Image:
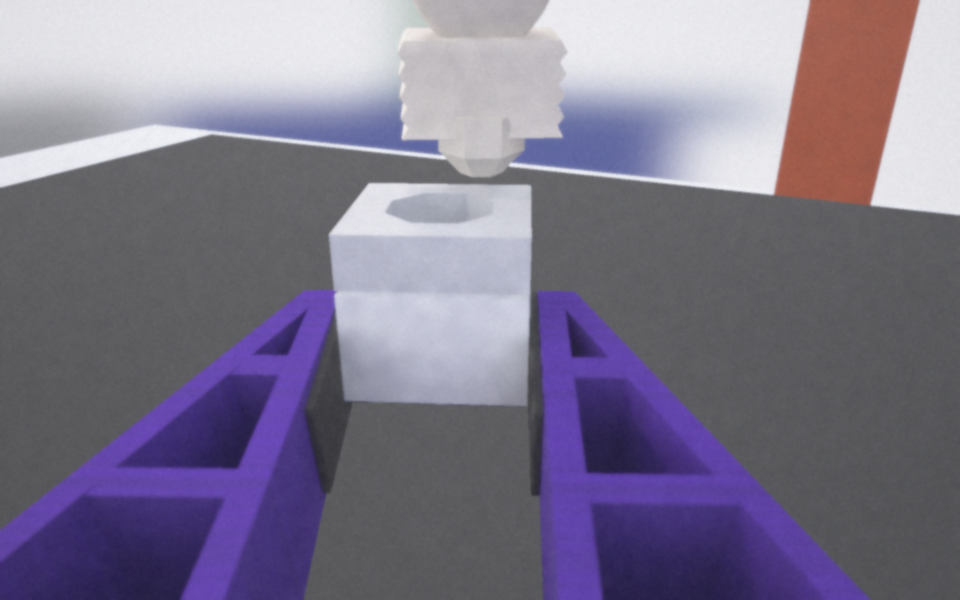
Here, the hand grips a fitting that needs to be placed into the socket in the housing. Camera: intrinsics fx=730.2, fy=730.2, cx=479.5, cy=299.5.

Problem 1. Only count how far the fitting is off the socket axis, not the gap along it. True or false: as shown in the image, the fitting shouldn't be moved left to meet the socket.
False
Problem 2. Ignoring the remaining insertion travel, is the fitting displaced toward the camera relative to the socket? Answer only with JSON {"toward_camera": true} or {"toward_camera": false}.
{"toward_camera": false}
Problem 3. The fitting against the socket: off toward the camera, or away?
away
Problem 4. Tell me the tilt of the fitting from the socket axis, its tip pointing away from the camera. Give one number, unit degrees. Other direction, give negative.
6
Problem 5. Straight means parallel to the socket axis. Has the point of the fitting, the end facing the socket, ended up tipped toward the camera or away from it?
Away from it
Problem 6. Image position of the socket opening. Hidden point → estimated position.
(440, 207)
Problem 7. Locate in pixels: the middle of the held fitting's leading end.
(480, 169)
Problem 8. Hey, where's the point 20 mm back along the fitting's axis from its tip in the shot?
(480, 30)
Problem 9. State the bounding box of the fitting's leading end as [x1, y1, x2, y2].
[459, 162, 502, 177]
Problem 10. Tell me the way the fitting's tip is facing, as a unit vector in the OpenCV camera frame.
[0.00, 0.87, 0.50]
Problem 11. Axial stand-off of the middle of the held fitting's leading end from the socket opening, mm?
2.0 mm
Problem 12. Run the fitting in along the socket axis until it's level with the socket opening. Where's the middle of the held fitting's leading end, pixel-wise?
(480, 182)
